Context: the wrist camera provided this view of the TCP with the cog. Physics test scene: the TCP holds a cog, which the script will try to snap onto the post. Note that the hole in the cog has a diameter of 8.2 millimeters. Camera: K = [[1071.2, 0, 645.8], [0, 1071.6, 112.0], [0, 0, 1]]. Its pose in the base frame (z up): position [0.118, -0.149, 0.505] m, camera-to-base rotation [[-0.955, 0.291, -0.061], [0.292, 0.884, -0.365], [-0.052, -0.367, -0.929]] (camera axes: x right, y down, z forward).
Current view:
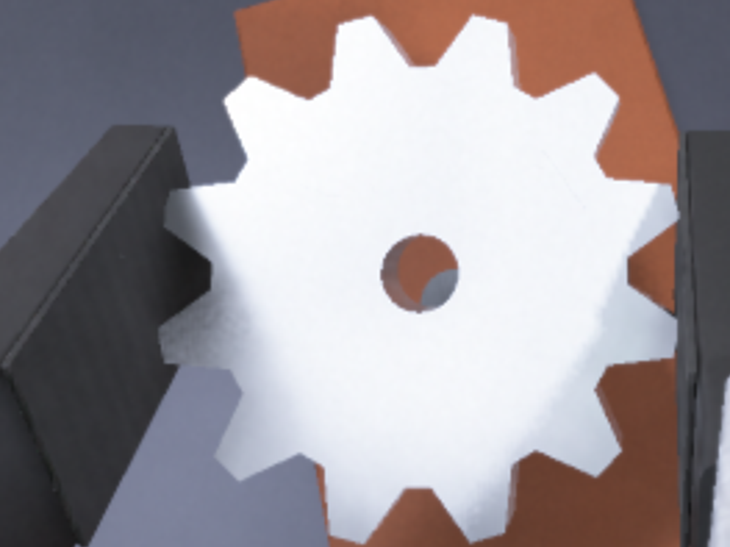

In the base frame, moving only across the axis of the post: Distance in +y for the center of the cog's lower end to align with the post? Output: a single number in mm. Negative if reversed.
+1.3
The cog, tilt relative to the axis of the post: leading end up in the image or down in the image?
Up
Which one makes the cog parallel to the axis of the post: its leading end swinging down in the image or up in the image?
Down
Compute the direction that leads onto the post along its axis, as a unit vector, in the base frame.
[0.00, 0.00, -1.00]
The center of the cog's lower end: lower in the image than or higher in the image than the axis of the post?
Higher
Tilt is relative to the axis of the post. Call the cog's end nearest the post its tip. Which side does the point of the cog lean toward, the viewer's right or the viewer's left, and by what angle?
The viewer's left, 3°
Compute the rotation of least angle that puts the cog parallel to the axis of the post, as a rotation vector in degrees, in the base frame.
[16, -2, 0]
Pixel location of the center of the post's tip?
(452, 300)
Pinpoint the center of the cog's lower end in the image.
(434, 269)
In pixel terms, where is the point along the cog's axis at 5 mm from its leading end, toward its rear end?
(425, 272)
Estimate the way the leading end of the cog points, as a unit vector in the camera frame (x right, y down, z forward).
[0.00, 0.10, 0.99]
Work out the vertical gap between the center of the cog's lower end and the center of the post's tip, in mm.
9.8 mm
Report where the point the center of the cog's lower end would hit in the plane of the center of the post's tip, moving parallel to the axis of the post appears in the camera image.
(454, 288)
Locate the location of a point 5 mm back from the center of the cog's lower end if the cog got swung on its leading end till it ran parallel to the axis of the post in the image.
(423, 259)
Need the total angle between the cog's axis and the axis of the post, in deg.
16 degrees
